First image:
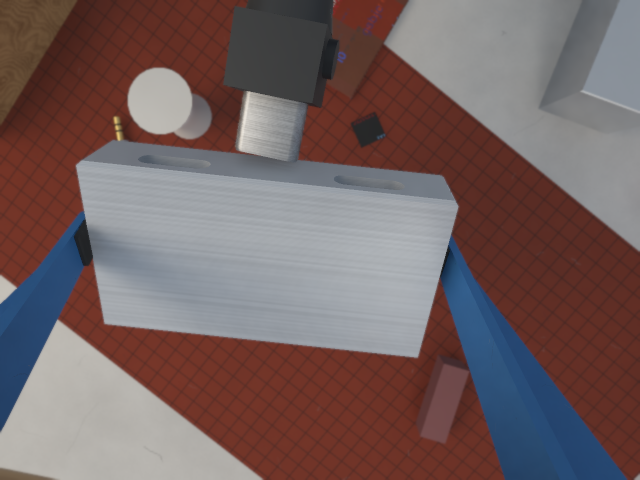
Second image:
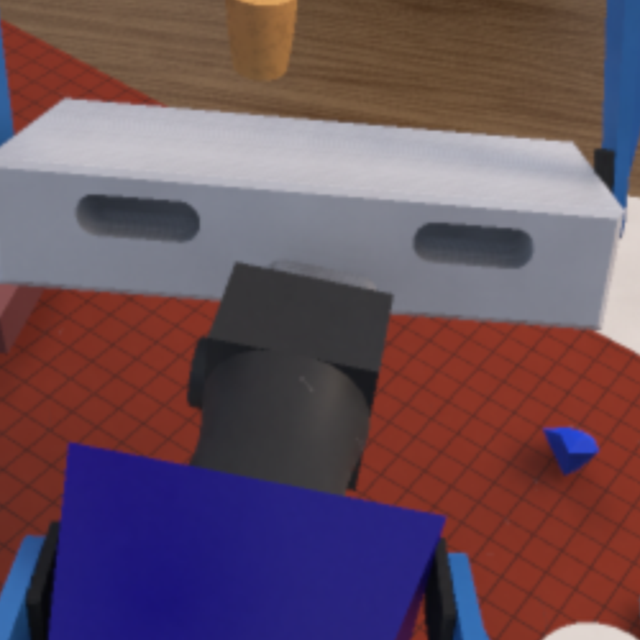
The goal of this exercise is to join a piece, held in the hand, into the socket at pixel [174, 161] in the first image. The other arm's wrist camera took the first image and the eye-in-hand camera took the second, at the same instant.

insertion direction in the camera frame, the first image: [-0.09, 0.87, 0.48]
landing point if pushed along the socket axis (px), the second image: (322, 277)
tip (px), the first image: (266, 155)

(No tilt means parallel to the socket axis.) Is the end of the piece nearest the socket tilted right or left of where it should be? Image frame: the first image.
left
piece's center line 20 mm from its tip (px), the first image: (278, 85)

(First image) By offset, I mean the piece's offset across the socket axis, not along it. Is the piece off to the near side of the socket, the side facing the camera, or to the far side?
far

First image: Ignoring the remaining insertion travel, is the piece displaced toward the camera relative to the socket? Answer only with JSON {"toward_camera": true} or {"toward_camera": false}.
{"toward_camera": false}
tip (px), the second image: (321, 281)
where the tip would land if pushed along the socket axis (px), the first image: (265, 161)

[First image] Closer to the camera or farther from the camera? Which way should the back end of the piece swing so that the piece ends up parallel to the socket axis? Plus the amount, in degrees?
14° closer
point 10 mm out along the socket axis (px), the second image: (478, 263)
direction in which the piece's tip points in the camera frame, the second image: [0.11, -0.72, 0.69]
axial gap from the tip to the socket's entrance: 1.9 mm
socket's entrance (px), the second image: (473, 245)
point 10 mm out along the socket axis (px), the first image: (172, 126)

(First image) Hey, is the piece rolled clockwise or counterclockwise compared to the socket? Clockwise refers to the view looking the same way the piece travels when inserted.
clockwise
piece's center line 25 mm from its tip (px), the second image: (297, 372)

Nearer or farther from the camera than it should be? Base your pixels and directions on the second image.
farther

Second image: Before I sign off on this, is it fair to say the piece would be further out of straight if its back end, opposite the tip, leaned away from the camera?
Yes

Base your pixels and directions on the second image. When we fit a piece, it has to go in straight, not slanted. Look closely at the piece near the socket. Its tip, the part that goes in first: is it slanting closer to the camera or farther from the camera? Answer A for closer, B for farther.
A
